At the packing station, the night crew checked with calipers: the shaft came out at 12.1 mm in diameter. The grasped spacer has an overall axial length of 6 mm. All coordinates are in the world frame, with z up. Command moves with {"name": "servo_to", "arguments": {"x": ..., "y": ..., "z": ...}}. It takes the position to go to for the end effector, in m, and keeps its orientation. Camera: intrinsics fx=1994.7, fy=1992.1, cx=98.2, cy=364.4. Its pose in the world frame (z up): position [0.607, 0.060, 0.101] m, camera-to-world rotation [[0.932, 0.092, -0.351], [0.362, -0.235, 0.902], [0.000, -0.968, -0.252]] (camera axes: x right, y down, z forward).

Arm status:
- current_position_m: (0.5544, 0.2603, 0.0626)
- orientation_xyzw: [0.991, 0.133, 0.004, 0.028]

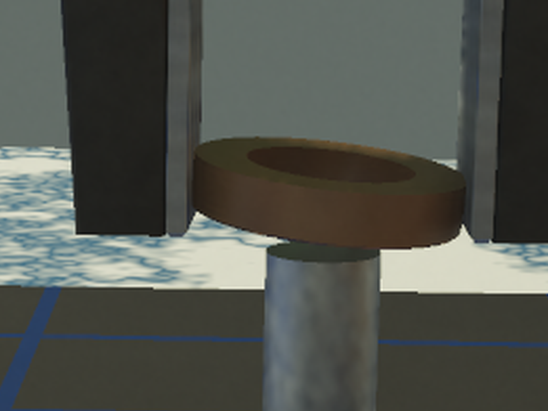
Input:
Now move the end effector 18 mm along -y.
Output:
{"name": "servo_to", "arguments": {"x": 0.5544, "y": 0.2423, "z": 0.0626}}
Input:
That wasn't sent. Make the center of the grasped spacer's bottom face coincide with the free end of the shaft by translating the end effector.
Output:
{"name": "servo_to", "arguments": {"x": 0.5547, "y": 0.2595, "z": 0.0591}}
